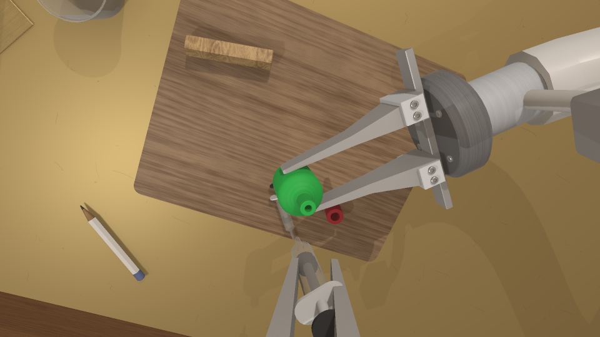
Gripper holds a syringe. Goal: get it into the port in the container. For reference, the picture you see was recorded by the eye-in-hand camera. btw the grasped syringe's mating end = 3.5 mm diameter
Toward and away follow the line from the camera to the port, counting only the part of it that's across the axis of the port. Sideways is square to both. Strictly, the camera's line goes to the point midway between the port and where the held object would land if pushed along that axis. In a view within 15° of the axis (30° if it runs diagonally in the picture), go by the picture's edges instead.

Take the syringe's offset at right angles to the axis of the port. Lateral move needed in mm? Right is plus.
13 mm

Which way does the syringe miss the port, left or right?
left

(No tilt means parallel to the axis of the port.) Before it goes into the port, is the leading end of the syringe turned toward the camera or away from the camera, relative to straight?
away

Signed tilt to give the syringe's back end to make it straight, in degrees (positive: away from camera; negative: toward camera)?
+3.6°

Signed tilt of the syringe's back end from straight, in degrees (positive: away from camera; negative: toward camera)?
-3.6°

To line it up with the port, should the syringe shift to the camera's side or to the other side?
the camera's side

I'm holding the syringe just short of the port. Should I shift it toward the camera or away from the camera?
I should shift it toward the camera.
